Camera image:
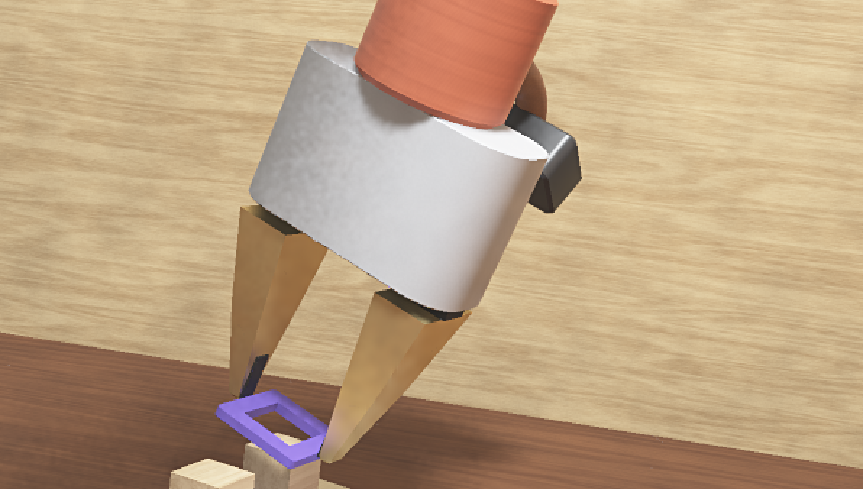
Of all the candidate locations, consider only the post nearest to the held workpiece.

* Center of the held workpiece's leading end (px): [280, 432]
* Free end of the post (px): [284, 445]
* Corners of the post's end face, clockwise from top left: [245, 444], [276, 432], [322, 446], [291, 458]
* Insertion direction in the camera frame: [-0.10, 0.98, 0.20]
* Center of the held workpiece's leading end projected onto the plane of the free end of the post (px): [278, 448]

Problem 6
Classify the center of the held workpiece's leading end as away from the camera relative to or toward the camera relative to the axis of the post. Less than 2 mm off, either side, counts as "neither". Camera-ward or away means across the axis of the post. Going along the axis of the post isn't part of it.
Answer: Toward

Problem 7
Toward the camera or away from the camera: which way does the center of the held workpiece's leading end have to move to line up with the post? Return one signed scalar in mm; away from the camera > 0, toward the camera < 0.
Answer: +4.3

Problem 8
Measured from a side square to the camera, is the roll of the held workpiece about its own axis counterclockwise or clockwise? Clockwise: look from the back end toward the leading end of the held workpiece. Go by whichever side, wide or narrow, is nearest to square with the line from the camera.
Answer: Clockwise

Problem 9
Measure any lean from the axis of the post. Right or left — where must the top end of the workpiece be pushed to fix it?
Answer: It must be pushed to the left.

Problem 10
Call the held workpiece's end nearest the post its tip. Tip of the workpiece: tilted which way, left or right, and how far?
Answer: 16° to the left

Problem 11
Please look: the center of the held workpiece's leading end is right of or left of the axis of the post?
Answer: Left

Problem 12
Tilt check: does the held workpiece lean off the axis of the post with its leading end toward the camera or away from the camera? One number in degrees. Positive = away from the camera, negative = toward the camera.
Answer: +9
